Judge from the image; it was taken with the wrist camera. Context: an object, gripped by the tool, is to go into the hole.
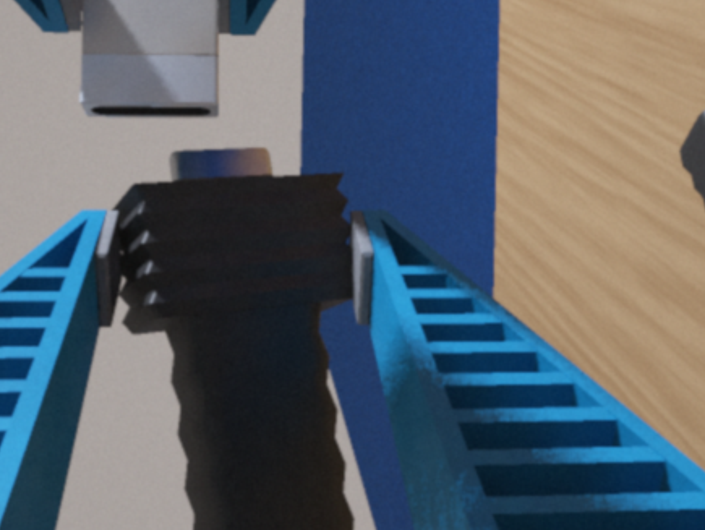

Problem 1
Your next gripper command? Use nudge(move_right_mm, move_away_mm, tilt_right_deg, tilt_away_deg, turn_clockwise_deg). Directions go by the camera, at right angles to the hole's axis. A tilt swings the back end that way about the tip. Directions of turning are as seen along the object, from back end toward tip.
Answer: nudge(-11.9, -2.8, -8, 0, -18)
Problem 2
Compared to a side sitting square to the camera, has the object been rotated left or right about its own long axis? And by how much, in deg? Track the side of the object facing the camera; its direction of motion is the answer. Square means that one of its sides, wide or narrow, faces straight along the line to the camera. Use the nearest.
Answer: 19° right
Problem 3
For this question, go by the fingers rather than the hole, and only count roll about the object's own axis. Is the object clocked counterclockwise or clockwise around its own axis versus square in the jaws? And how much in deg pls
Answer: 18° clockwise
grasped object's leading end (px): (219, 151)
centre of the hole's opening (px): (151, 111)
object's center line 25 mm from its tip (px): (238, 290)
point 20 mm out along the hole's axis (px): (149, 224)
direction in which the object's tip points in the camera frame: [-0.15, -0.97, 0.17]
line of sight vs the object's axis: 75°
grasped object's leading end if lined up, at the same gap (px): (150, 145)
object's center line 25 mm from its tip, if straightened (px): (219, 291)
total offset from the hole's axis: 12.2 mm
